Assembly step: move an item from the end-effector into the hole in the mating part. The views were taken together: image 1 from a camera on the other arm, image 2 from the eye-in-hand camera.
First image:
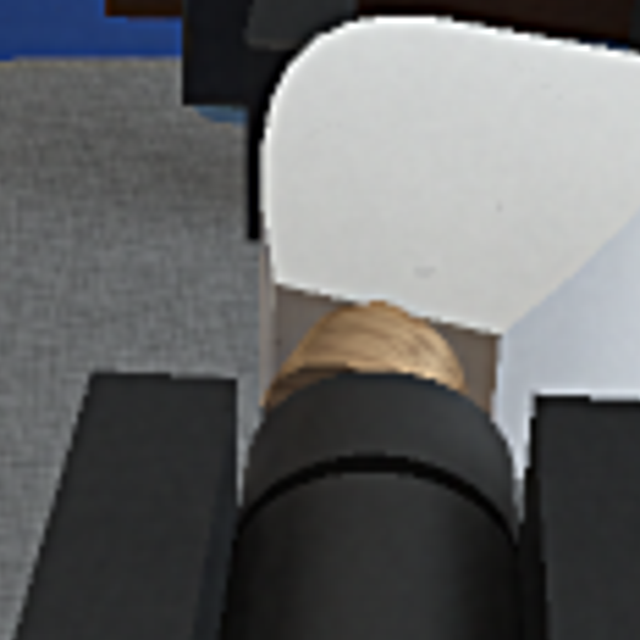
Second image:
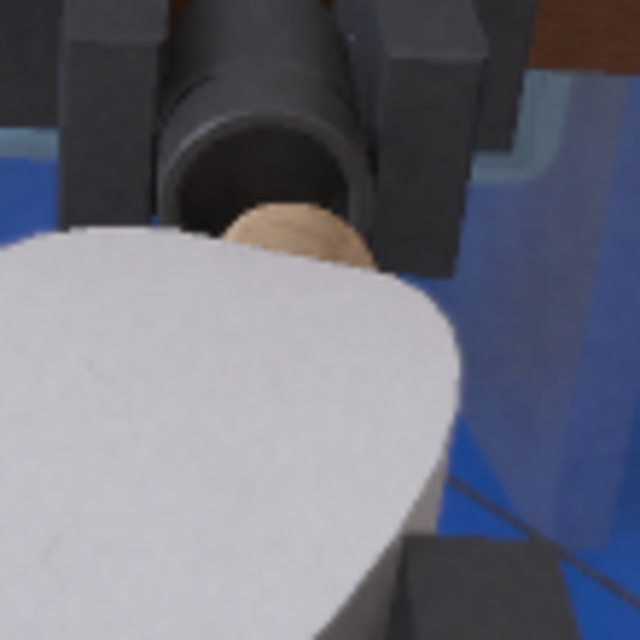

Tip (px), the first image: [344, 440]
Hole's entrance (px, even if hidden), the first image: [379, 477]
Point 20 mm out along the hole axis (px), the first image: [387, 321]
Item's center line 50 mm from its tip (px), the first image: [516, 170]
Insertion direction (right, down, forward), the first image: [-0.04, 0.53, -0.85]
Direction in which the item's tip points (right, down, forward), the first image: [-0.33, 0.45, -0.83]
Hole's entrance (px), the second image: [265, 210]
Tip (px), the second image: [298, 272]
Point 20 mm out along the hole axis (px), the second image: [273, 322]
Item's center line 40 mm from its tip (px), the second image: [152, 546]
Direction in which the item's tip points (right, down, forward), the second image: [0.34, -0.52, 0.79]
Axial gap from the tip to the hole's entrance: 7.0 mm
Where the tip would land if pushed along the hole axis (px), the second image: [294, 235]
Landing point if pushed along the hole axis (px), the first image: [339, 500]
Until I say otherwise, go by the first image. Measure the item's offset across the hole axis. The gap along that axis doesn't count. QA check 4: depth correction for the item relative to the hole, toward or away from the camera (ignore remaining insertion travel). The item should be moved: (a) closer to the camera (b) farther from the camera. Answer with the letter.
a
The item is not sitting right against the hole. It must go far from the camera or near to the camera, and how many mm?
Near to the camera, by 2.5 mm.
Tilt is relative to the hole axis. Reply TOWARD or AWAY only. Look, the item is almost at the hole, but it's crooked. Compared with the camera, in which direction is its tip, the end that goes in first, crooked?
TOWARD
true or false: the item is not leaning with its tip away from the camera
true
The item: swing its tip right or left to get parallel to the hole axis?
Right
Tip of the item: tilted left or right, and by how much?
Left by 18°
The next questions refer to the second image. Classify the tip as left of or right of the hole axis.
Right
